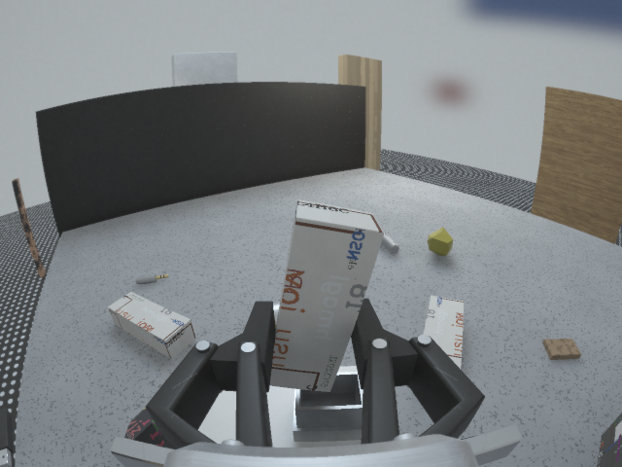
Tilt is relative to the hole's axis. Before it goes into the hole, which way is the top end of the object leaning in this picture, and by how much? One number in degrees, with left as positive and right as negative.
-12°
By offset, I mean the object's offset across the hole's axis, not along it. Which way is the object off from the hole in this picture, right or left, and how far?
Left, 14.2 mm
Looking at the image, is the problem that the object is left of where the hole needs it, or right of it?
It's left of it.
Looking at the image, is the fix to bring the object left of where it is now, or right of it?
The fix is to bring it right.
